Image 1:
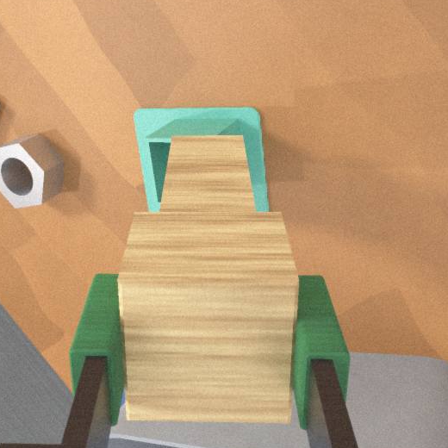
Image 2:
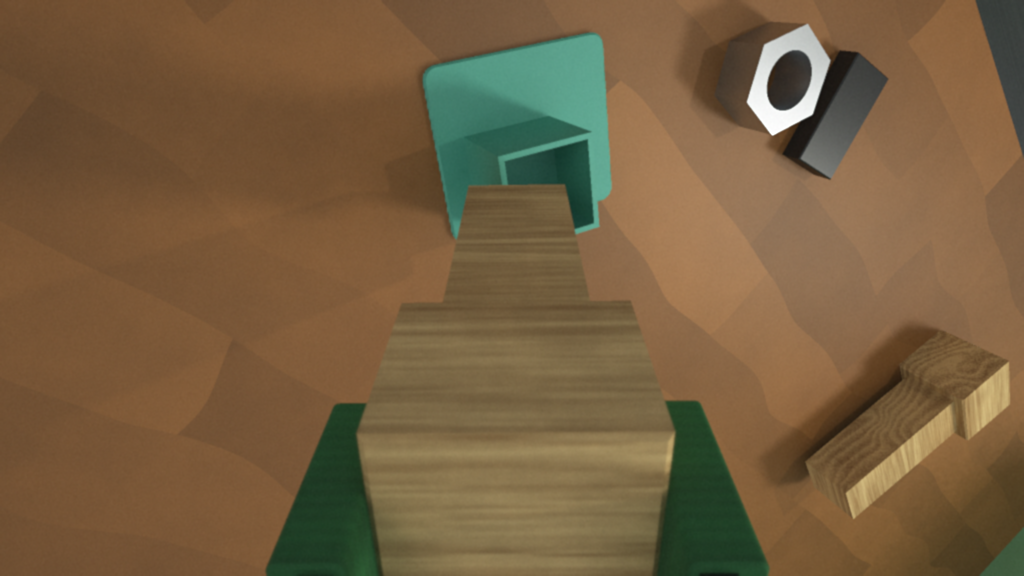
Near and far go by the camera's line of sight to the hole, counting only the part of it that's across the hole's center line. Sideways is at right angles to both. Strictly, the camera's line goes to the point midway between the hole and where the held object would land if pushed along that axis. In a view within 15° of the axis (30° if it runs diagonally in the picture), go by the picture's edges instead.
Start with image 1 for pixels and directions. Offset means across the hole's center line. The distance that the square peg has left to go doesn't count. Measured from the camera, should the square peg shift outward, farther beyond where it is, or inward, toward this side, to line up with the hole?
Outward
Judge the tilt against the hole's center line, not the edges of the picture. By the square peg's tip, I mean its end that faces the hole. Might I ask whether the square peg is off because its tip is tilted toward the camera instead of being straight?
No
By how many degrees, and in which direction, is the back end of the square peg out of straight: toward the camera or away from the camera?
19°, toward the camera
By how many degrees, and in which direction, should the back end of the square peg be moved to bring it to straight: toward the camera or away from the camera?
19°, away from the camera
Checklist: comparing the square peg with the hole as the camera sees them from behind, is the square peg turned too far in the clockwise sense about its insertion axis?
Yes
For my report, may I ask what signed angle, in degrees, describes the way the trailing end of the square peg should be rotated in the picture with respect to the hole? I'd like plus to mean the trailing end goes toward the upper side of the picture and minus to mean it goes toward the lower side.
+16°
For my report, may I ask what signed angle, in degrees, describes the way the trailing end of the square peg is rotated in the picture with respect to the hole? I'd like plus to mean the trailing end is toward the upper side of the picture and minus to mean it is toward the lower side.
-16°
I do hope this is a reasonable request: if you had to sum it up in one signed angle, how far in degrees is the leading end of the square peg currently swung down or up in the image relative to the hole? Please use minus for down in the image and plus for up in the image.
+16°
